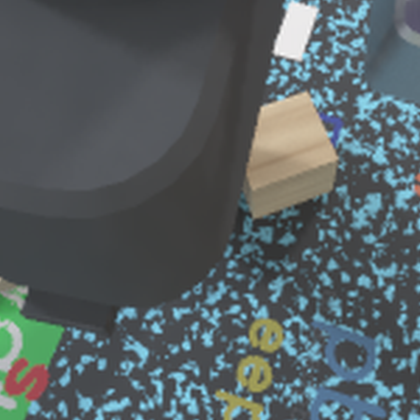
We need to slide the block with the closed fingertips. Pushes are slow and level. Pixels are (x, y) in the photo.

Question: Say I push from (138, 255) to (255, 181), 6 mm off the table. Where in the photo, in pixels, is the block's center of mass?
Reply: (280, 156)

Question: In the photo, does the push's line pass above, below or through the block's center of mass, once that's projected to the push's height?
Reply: Through it

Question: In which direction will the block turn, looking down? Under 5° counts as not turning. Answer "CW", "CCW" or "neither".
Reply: neither
